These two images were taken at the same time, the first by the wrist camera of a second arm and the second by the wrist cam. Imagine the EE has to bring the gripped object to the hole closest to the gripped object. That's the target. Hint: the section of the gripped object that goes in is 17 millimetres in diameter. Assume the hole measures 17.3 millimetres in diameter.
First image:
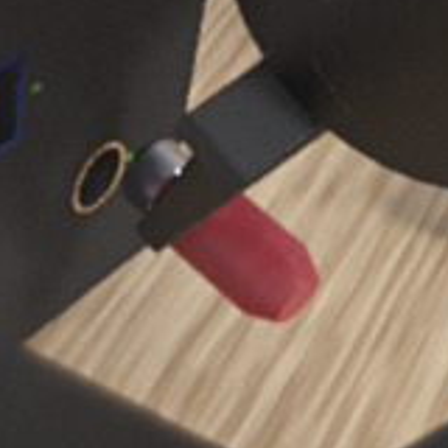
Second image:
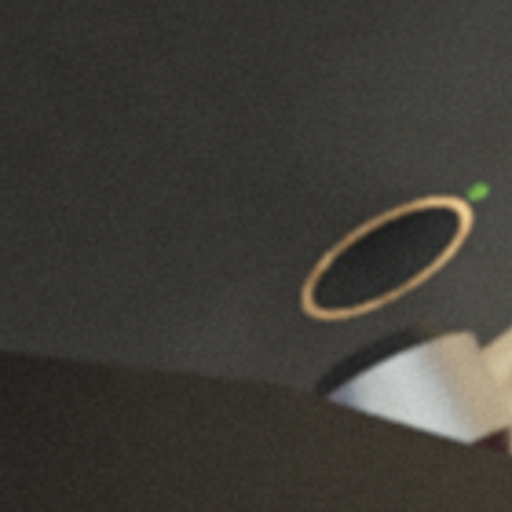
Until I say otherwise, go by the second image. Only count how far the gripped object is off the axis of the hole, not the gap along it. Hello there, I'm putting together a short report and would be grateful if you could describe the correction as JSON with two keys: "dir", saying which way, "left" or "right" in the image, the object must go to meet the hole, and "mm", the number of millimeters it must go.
{"dir": "right", "mm": 5.6}
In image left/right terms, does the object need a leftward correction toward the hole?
No
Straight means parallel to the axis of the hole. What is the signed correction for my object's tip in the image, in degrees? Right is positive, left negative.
-4°
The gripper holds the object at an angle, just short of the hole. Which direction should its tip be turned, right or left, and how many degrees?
Left, 4 degrees
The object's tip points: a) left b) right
b
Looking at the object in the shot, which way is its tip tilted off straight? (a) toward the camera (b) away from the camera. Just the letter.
a
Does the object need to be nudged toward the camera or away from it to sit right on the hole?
Away from it
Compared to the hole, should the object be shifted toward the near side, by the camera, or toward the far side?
Toward the far side, 11.8 mm.
